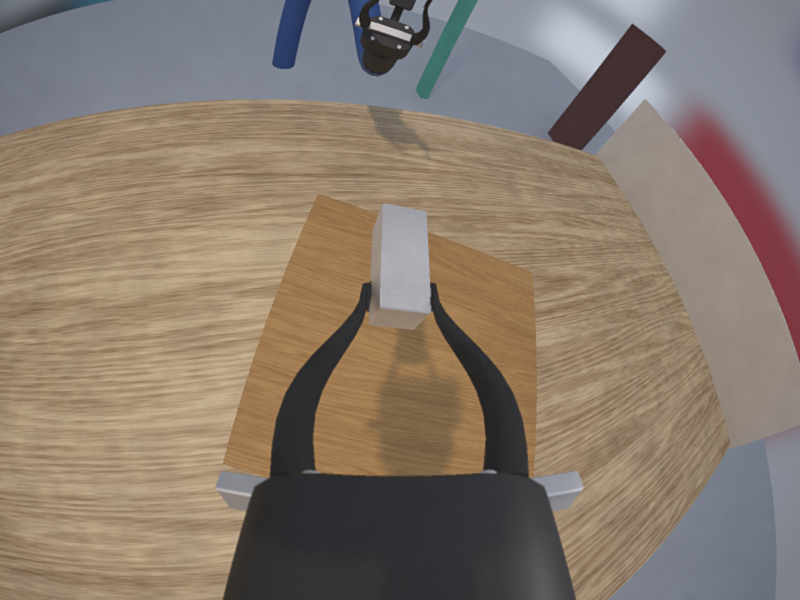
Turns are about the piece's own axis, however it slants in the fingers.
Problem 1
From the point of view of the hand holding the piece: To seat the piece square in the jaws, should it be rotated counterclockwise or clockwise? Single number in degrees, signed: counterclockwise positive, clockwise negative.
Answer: +16

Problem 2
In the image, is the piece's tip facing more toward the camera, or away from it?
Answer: away

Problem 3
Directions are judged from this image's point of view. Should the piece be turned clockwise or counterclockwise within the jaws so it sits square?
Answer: counterclockwise

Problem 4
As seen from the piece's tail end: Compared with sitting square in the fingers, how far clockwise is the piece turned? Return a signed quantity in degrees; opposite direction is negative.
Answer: +16

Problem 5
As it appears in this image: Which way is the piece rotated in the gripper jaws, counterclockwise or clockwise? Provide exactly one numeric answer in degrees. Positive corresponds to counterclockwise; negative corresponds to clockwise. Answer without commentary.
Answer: -16
